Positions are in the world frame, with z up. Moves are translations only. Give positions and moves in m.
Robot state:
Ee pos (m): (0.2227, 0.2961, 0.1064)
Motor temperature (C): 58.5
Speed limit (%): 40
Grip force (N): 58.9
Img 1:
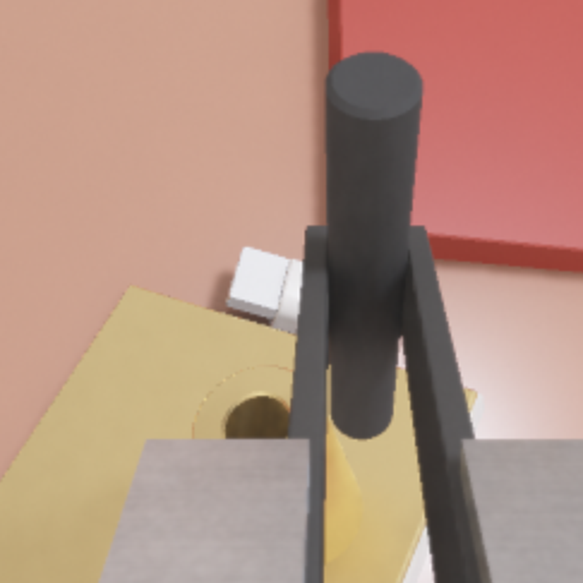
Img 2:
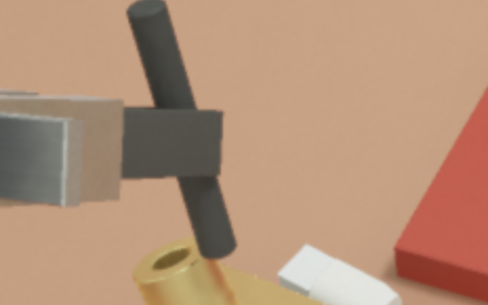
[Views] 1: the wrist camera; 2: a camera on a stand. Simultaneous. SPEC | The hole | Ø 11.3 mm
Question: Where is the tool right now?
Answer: (0.2227, 0.2961, 0.1064)

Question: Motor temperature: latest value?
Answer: 58.5 C
